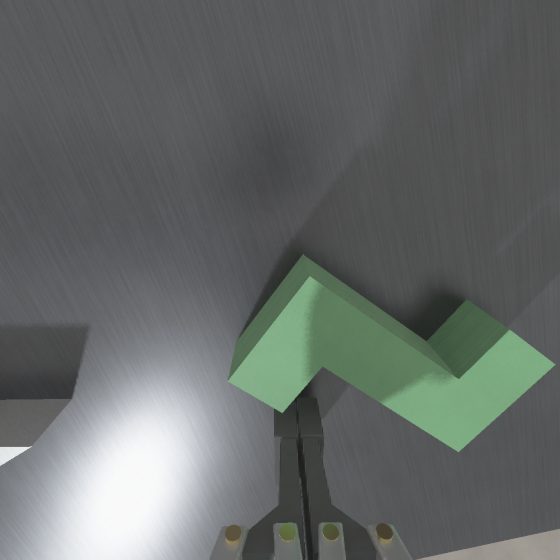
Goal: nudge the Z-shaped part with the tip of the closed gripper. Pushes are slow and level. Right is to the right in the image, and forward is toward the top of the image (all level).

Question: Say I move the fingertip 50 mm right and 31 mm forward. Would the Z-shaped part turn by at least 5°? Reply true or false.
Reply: true
